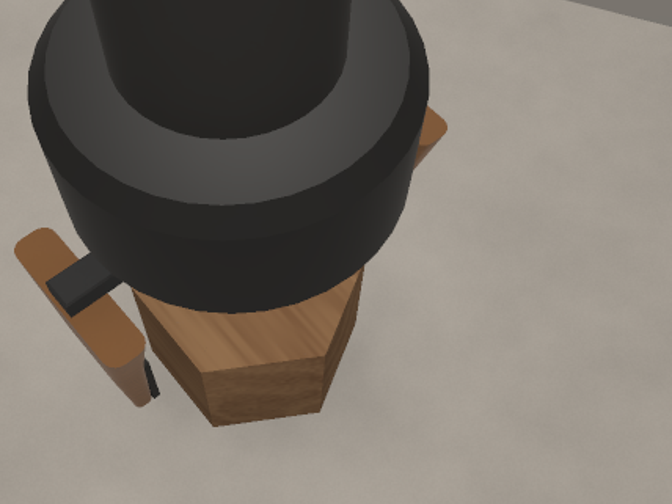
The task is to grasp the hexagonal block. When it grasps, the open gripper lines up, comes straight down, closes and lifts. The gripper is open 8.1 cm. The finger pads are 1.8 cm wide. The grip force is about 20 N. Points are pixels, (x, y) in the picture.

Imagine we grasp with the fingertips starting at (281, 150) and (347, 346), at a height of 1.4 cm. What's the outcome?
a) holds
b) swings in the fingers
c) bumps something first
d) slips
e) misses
c
